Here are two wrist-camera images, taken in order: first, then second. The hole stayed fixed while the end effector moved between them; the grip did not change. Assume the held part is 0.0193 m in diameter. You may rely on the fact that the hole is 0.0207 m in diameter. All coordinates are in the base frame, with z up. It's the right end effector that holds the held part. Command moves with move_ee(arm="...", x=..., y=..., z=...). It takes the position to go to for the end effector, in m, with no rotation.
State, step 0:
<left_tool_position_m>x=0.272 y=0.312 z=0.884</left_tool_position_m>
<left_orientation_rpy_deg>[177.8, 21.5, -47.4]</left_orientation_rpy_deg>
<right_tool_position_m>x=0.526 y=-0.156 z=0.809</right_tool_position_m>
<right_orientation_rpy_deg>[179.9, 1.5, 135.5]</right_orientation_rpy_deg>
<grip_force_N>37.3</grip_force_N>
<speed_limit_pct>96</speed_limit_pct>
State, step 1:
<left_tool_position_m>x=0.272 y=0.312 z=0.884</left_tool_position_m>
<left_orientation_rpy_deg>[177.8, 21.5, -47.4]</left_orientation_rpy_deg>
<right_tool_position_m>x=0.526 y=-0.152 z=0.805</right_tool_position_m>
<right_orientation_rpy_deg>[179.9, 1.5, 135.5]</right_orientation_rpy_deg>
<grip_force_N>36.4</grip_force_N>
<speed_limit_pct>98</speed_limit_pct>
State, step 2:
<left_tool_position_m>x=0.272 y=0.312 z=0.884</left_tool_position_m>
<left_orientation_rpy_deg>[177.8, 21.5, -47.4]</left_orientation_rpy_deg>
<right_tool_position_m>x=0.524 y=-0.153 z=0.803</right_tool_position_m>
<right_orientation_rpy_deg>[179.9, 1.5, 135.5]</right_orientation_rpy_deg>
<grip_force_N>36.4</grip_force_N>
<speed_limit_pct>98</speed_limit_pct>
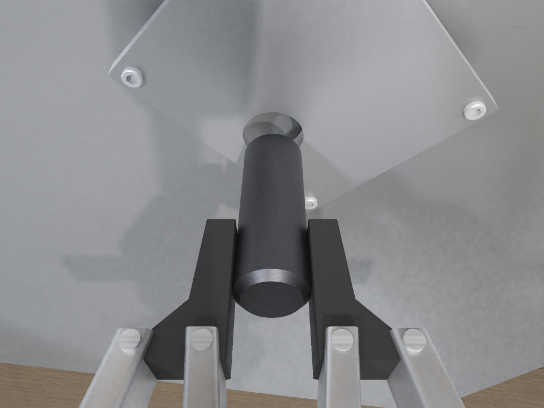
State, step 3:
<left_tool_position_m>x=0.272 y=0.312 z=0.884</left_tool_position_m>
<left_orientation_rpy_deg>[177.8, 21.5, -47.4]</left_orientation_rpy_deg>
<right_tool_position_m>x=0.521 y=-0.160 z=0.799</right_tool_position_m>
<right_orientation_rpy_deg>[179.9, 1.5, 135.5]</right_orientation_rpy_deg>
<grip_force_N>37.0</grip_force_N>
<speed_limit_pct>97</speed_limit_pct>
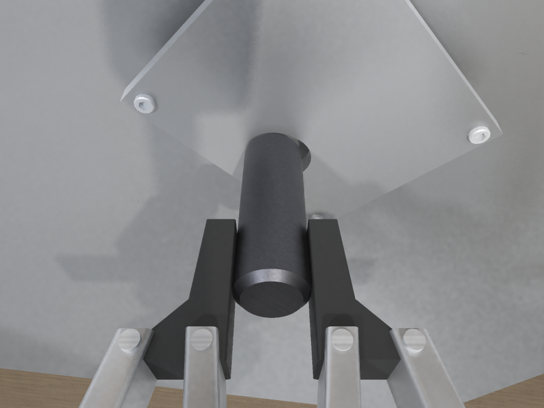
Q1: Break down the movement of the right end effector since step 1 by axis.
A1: x=-0.005 y=-0.008 z=-0.006
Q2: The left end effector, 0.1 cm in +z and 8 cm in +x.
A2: move_ee(arm="left", x=0.352, y=0.312, z=0.885)
